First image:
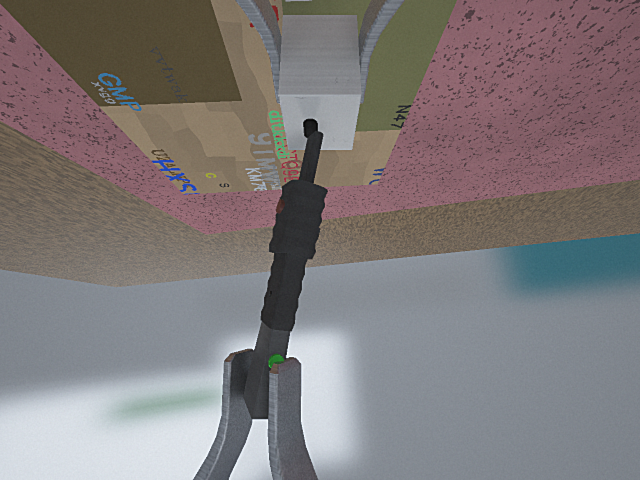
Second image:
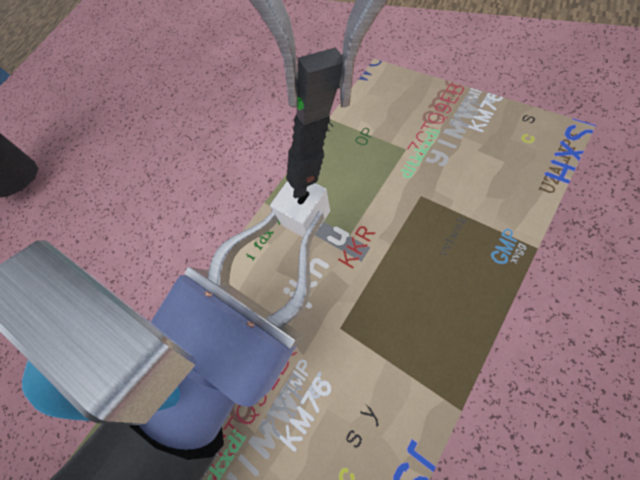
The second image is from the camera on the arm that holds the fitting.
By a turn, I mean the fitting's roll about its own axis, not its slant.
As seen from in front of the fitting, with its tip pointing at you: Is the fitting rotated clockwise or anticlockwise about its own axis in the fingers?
Clockwise
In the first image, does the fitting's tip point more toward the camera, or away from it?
Away
